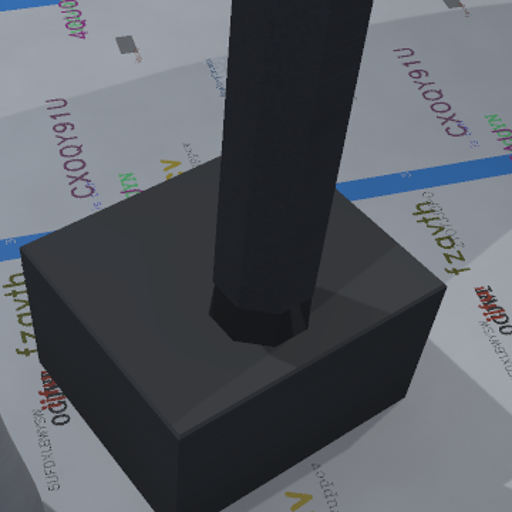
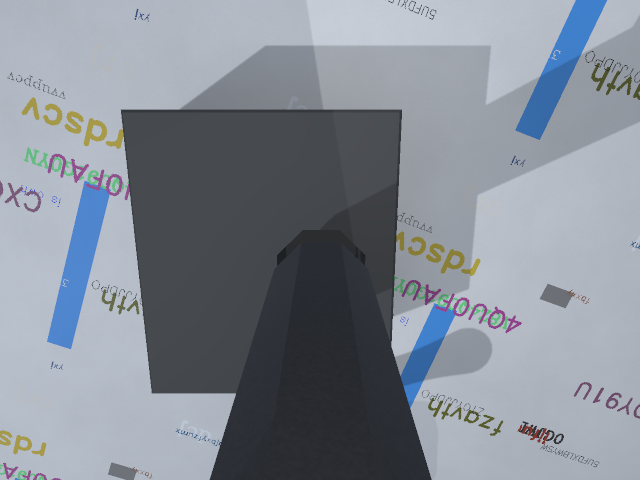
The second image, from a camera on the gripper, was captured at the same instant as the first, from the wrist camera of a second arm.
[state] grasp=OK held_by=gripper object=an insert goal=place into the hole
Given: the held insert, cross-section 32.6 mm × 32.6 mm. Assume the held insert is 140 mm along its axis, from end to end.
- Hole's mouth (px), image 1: (260, 306)
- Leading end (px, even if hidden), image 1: (264, 276)
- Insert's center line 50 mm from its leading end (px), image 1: (281, 152)
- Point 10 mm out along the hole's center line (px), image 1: (263, 285)
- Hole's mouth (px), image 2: (321, 272)
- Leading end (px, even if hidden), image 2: (321, 285)
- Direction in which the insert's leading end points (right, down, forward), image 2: [0.00, -0.26, 0.97]
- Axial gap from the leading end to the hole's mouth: 14.3 mm
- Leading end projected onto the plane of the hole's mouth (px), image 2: (321, 272)
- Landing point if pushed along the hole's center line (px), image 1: (260, 306)
